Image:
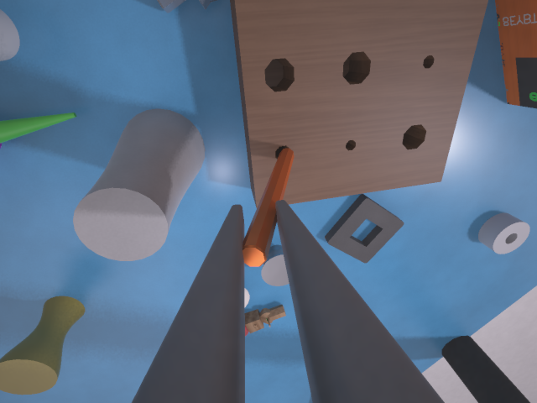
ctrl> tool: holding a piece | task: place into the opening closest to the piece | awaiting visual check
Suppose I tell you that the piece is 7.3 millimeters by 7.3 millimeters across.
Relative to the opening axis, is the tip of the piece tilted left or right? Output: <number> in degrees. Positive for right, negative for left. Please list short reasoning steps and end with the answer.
Tip at (287, 154)
50 mm back along its center line: (272, 197)
If it were straight, that would be at (317, 195)
The difference has a component of 43.2 px left
At about 2.57 px/mm, that's 43.2 / 2.57 = 16.8 mm
Its back end leans asin(16.8 / 50) = 20° that way, so its tip points right
So: 20
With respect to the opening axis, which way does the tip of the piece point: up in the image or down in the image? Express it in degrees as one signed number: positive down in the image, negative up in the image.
-1
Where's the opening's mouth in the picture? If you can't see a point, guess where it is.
(283, 153)
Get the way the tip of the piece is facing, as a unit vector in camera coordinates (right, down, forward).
[0.17, -0.47, 0.86]
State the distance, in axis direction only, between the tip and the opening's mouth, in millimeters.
2.0
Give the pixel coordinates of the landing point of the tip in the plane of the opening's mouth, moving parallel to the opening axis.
(286, 153)
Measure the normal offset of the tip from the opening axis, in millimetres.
1.7
